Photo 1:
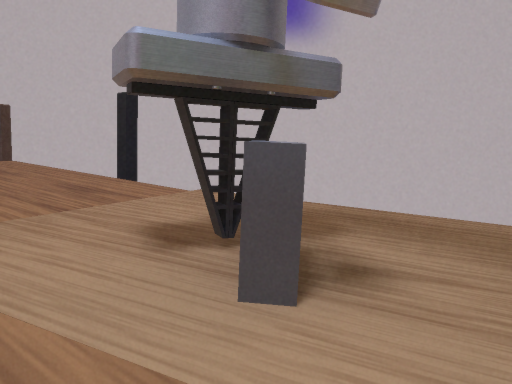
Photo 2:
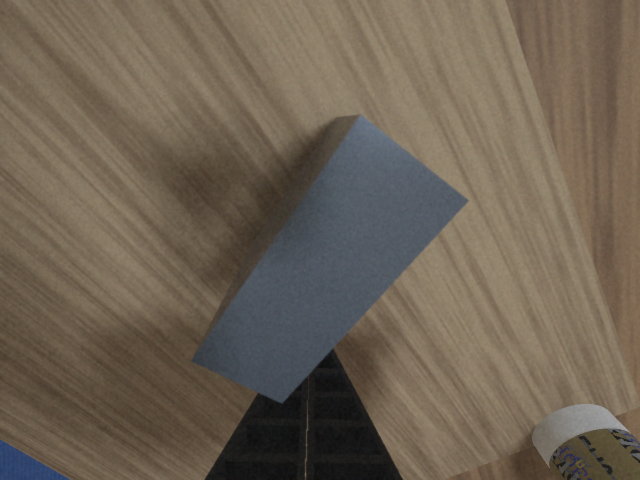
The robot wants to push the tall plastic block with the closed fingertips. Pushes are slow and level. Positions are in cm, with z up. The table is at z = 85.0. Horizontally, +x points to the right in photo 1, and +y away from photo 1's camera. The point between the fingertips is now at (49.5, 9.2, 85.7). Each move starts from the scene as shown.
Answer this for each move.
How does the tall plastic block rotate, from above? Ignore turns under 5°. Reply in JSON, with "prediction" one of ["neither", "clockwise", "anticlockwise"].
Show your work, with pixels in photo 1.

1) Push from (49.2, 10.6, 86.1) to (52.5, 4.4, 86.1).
Center of mass: (275, 211)
Path: (222, 224) to (275, 252)
Looking along the push, its line passes 0.6 cm left of the center of mass.
Pushing on the left turns it clockwise.
Answer: {"prediction": "clockwise"}

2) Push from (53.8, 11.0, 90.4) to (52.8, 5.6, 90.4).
Center of mass: (275, 211)
Path: (292, 163) to (282, 168)
The line of the push goes through the center of mass.
That leaves almost no lever to turn it.
Answer: {"prediction": "neither"}
